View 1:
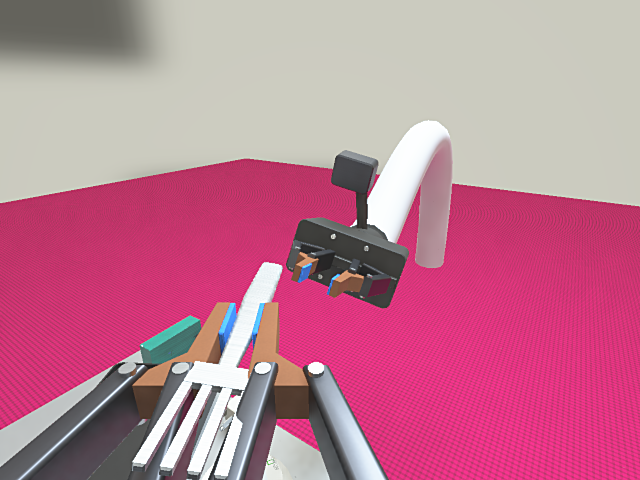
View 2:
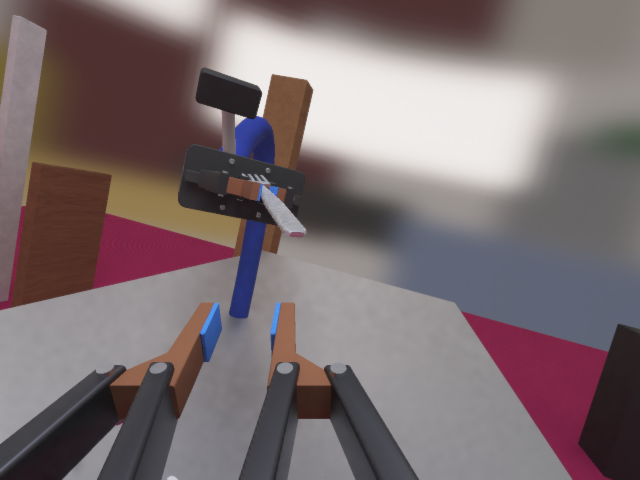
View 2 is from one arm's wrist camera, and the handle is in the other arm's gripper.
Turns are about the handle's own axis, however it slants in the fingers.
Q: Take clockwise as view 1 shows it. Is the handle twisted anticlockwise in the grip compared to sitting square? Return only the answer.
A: no
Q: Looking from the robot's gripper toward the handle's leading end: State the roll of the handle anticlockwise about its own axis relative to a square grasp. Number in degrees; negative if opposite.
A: -10
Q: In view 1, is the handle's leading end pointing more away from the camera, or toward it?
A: away
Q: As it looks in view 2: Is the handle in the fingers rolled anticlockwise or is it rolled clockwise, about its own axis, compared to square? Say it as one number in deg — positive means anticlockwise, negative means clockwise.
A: 10
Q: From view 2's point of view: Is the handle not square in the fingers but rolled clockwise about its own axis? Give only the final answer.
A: no
